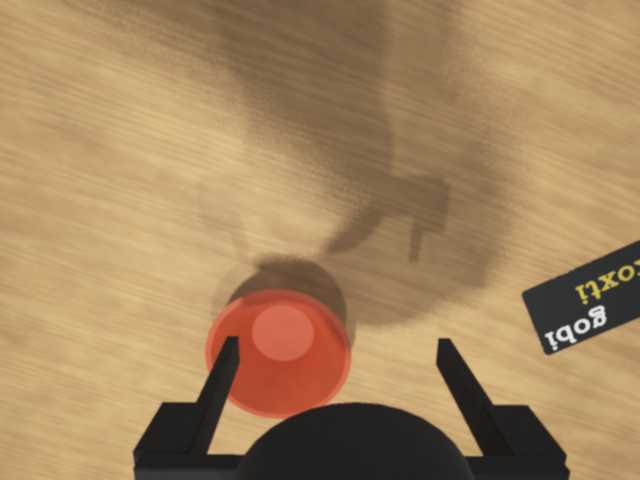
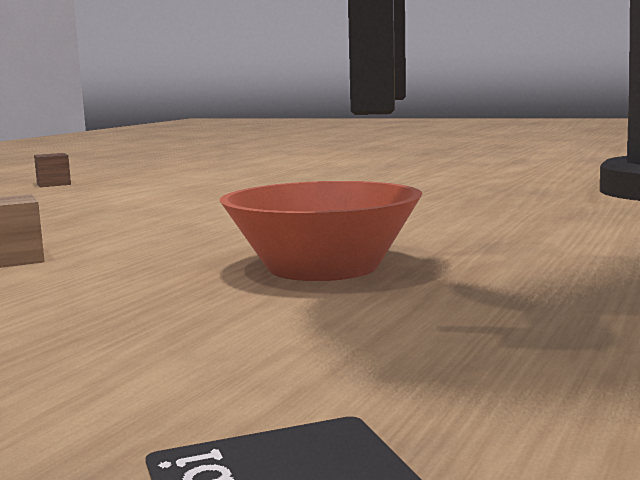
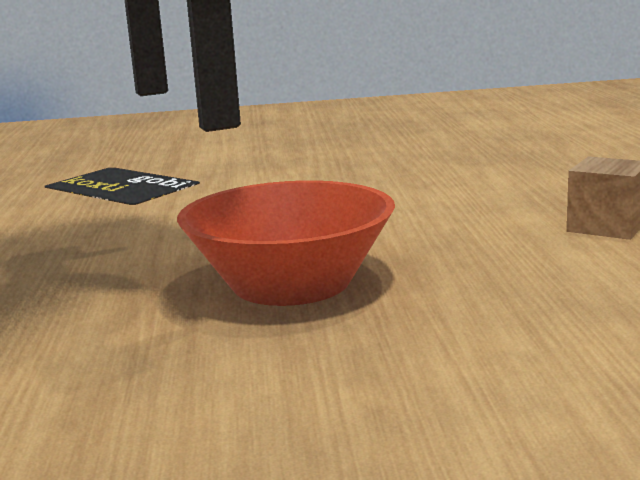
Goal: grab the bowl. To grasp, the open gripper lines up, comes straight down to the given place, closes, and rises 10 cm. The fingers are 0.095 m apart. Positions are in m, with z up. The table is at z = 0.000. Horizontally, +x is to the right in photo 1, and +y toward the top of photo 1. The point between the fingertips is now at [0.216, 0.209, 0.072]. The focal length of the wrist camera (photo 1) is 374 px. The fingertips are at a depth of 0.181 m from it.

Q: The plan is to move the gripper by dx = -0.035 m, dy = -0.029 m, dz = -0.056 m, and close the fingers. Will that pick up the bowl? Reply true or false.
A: true

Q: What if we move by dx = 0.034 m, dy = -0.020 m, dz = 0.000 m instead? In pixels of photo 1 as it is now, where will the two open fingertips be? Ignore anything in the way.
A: [309, 383] and [500, 385]

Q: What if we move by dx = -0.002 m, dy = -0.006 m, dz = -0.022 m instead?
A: [244, 336] and [418, 337]
